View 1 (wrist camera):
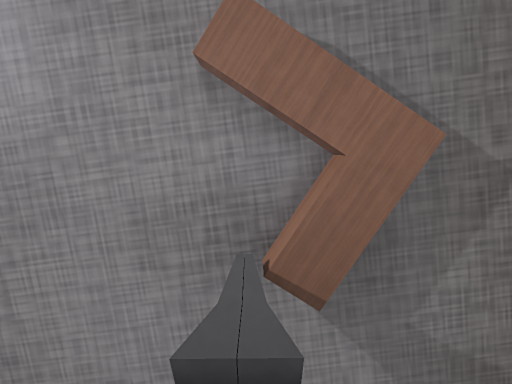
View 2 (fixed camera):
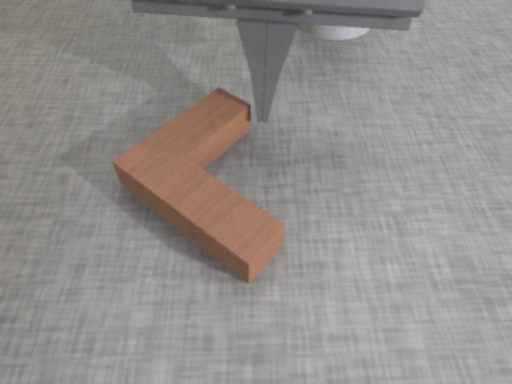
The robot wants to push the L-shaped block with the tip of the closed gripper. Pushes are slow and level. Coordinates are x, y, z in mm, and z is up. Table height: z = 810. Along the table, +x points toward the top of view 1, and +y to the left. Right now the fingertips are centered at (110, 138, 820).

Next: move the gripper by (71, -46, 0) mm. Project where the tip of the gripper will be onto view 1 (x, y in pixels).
(379, 61)

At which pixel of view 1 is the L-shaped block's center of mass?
(320, 149)

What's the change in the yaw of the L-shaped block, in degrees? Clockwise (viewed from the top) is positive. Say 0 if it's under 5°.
0

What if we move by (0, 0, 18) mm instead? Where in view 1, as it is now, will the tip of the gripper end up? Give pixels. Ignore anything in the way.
(243, 281)
